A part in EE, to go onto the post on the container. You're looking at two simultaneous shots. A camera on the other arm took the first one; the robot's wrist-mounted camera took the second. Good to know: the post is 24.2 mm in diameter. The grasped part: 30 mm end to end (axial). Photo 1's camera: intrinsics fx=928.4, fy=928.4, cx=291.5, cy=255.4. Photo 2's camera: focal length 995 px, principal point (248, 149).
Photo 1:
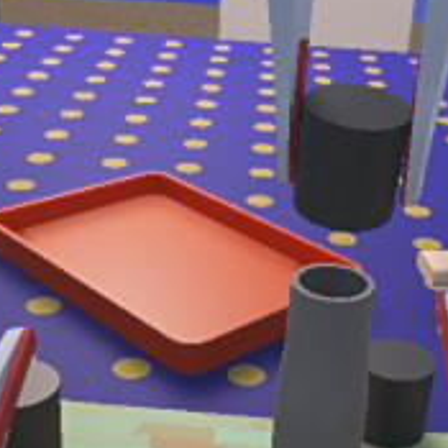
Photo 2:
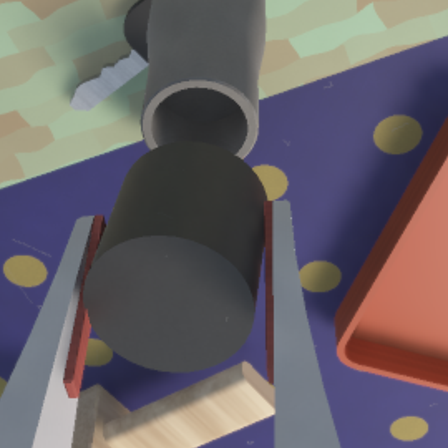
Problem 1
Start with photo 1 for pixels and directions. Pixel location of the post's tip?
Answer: (333, 281)
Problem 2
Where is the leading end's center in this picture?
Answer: (342, 205)
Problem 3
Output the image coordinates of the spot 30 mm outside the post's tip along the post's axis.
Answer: (343, 182)
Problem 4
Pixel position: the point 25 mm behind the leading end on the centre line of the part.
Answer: (355, 122)
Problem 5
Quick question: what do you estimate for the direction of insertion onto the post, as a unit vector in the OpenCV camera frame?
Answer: [-0.07, 0.90, 0.43]
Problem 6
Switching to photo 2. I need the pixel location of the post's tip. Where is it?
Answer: (199, 128)
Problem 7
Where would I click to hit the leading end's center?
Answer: (194, 205)
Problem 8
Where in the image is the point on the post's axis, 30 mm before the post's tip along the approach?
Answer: (191, 224)
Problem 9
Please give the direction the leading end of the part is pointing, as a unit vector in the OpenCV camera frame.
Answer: [0.09, -0.50, 0.86]
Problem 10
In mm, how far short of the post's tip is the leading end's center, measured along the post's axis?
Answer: 22.9 mm
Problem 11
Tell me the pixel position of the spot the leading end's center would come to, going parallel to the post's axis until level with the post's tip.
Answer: (199, 134)
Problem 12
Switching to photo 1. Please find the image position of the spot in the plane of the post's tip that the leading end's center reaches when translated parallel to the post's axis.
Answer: (335, 279)
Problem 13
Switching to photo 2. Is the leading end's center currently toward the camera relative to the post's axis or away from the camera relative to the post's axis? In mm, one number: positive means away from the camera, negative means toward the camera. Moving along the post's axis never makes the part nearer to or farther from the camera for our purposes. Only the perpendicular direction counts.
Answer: 1.5
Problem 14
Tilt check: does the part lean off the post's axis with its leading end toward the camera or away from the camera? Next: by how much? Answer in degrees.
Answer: away, 6.0 deg
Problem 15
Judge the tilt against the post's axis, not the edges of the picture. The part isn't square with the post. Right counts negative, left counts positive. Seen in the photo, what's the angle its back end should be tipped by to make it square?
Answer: -5.7°
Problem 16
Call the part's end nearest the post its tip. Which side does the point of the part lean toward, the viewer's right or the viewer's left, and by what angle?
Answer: The viewer's right, 5.7°
